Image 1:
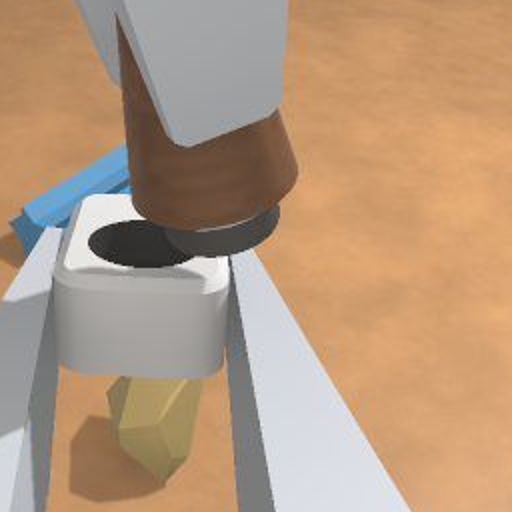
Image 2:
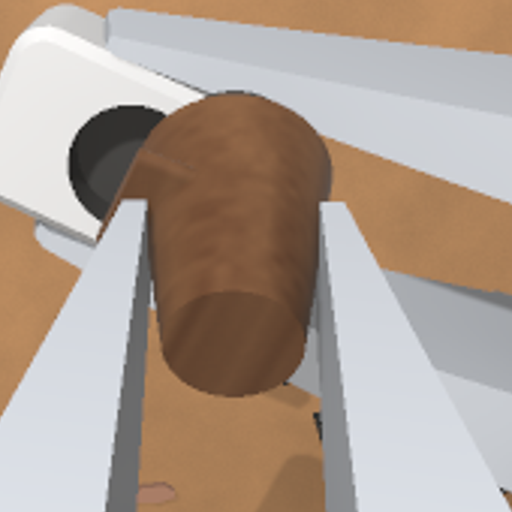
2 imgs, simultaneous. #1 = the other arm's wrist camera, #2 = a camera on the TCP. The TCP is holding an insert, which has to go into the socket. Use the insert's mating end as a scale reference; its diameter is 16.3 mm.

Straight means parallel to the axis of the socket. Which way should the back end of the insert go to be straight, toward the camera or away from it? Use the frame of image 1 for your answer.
Away from the camera, by 10°.

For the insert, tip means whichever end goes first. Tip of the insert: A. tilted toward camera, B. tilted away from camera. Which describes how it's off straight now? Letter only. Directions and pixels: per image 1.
B

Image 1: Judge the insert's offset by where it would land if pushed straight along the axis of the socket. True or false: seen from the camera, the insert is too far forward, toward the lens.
True

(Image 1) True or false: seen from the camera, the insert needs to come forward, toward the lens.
False

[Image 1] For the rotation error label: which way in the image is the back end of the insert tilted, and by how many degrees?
Left, 13°

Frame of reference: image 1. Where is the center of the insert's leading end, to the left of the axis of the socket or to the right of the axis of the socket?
right

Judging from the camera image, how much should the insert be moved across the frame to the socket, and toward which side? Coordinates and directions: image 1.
11 mm toward the left
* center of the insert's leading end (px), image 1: (223, 224)
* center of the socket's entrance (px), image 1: (145, 242)
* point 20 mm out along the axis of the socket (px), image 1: (148, 118)
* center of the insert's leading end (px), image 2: (234, 144)
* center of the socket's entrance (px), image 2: (133, 169)
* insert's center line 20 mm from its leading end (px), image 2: (234, 242)
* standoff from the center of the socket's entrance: 8 mm
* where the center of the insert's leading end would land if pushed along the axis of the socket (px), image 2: (239, 126)
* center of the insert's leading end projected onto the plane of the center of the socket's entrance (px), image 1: (220, 274)

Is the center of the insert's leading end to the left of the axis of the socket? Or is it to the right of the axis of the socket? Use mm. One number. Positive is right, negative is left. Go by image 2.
11

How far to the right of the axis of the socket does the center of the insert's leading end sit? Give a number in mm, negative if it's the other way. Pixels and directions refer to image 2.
11
